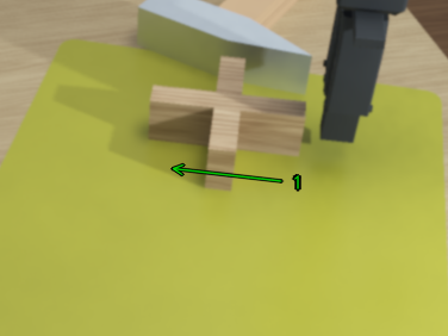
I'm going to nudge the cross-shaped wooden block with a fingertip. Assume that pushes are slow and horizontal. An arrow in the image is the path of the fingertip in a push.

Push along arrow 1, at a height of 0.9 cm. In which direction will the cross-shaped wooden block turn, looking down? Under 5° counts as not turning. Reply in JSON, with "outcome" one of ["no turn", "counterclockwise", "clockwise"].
{"outcome": "clockwise"}
